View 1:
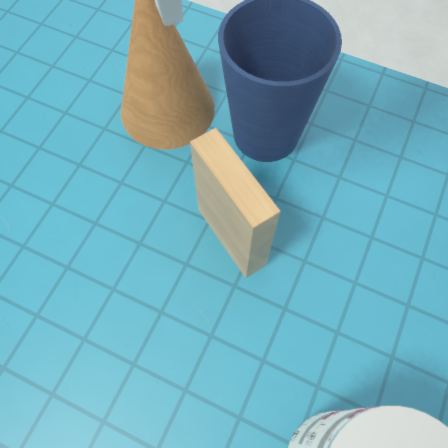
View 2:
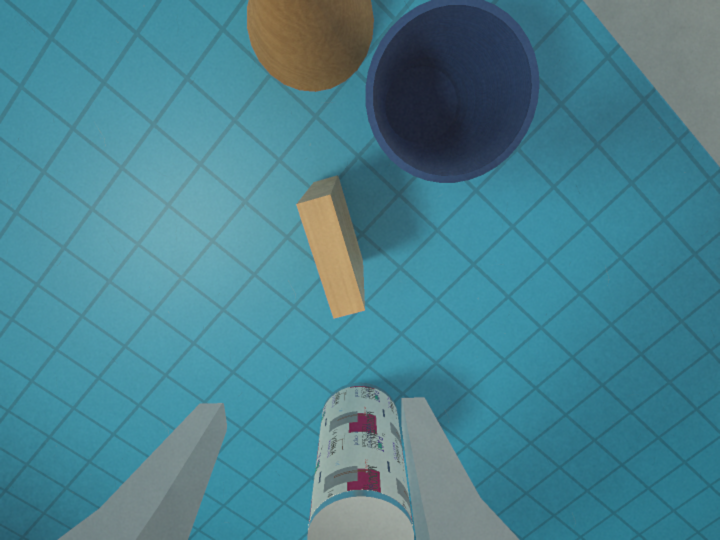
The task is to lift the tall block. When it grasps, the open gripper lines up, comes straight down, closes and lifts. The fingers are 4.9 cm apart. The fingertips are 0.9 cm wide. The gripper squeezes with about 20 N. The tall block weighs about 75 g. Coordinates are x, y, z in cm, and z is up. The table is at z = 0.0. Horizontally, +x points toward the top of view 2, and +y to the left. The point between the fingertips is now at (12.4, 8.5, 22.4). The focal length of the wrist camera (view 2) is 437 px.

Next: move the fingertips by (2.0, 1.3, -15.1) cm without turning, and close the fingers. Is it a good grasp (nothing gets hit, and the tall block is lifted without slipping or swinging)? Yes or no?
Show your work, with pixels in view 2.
Open fingertips: (273, 226) and (356, 224)
Their height above the table: 7.3 cm
Way in: clear.
The fingers overlap it by 2.4 cm from their tips.
Width at the pads: 2.3 cm
Once gripped, the pads press on it head-on.
Weight: about 75 g
Center of mass: (336, 238), 1.5 cm horizontally from the middle of where it's gripped
The pads can hold that.
Answer: Yes
